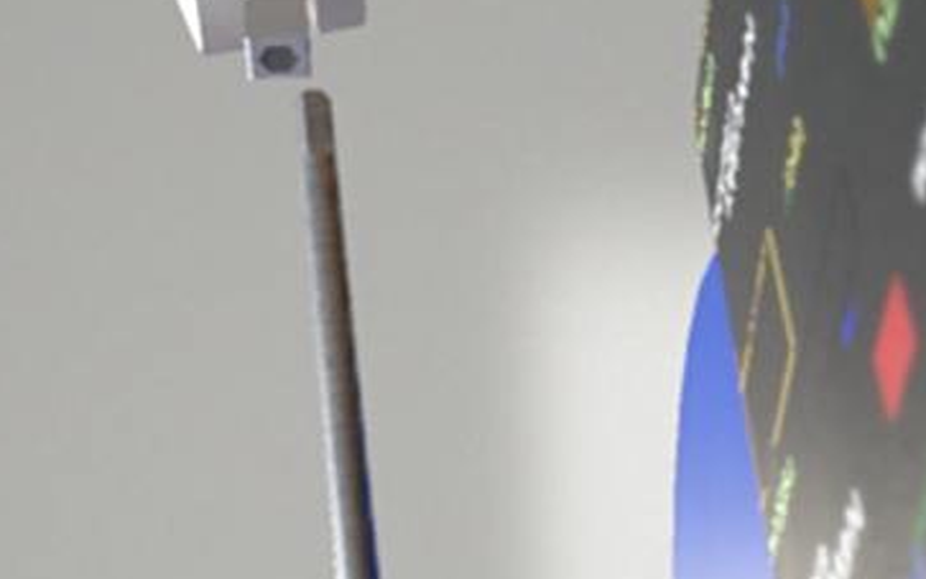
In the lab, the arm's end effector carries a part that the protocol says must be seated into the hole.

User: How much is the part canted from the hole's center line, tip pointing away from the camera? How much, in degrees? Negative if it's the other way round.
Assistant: 0
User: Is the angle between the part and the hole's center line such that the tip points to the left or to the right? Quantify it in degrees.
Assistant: left, 2°
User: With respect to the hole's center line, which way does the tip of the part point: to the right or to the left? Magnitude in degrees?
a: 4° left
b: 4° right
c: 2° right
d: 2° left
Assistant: d
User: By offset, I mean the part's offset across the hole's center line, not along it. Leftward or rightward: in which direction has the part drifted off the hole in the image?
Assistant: Rightward
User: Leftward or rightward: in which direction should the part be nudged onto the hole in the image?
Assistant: Leftward
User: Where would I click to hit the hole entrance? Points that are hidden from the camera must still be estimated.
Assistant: [278, 59]
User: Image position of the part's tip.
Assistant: [312, 99]
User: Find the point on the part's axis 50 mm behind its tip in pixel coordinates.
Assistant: [347, 458]
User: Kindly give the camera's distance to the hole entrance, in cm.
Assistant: 20.3 cm
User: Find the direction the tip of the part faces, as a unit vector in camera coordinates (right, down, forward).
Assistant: [-0.11, -0.92, 0.38]
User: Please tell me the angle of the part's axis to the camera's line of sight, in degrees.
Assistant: 47°
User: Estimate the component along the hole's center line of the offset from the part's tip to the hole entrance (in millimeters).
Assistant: 6 mm
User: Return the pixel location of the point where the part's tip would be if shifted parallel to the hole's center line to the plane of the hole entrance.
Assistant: [310, 60]
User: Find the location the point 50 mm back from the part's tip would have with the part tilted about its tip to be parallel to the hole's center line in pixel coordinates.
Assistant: [331, 459]
